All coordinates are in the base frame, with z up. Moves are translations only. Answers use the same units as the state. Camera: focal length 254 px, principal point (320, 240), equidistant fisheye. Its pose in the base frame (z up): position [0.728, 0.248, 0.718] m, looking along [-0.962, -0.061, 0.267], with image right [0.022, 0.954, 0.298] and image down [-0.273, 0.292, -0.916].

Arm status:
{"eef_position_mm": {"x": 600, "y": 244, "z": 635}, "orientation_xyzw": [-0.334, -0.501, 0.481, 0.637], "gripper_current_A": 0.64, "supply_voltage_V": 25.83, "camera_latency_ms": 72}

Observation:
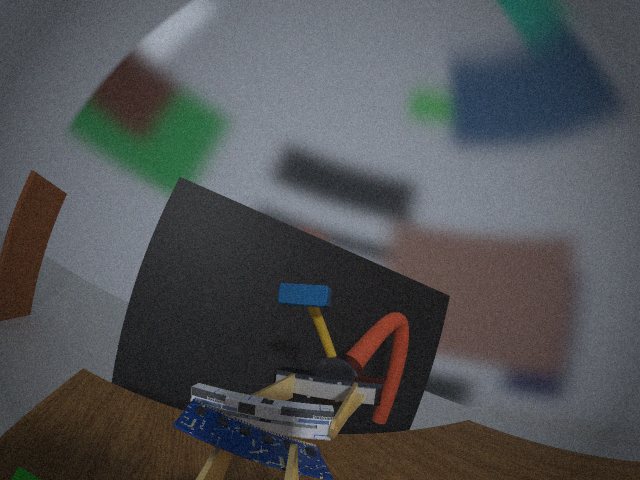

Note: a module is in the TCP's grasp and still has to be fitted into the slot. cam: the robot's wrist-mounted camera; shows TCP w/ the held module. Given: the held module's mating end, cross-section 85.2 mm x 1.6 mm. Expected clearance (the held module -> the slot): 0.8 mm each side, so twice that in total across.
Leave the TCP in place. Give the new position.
{"x": 600, "y": 244, "z": 635}
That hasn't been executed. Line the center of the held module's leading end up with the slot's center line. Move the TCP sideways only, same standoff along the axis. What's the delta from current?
{"x": 0, "y": -3, "z": -2}
